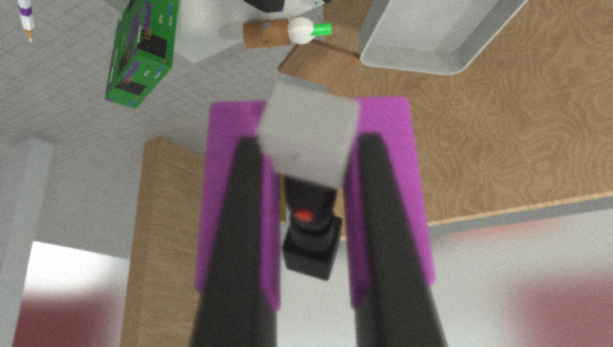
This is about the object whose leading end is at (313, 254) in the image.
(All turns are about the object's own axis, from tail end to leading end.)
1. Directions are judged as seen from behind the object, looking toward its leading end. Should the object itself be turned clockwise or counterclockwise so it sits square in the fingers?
Counterclockwise
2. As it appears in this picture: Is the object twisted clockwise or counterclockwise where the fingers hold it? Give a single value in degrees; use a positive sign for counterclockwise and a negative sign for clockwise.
-19
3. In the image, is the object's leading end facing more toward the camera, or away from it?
Away
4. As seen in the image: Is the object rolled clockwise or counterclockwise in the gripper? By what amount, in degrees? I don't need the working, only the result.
Clockwise, 19 degrees
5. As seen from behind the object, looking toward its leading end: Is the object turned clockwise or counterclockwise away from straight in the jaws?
Clockwise
